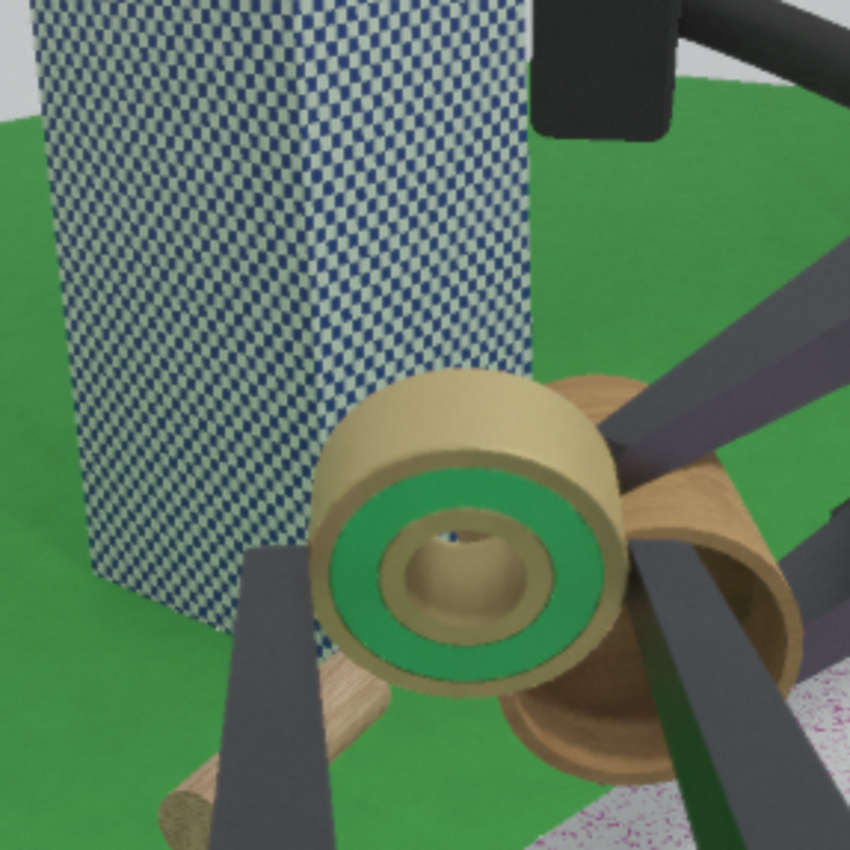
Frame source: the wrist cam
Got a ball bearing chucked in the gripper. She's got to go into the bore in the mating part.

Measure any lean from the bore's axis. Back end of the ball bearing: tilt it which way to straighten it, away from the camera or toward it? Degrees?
Toward the camera, 4.2°

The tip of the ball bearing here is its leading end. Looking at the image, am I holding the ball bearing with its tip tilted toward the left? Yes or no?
No

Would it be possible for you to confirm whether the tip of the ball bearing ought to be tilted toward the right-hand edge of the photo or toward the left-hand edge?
It ought to be tilted toward the left-hand edge.

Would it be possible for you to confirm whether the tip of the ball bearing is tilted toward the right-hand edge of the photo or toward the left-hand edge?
It is tilted toward the right-hand edge.

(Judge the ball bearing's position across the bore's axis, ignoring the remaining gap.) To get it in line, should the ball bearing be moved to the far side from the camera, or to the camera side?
To the far side from the camera, 31.6 mm.

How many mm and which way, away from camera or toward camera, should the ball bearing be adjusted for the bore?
31.6 mm away from the camera.

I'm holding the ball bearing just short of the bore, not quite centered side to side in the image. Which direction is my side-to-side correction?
Rightward.

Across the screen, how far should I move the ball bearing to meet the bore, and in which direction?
13.0 mm to the right

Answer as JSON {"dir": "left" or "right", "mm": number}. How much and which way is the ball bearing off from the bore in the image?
{"dir": "left", "mm": 13.0}
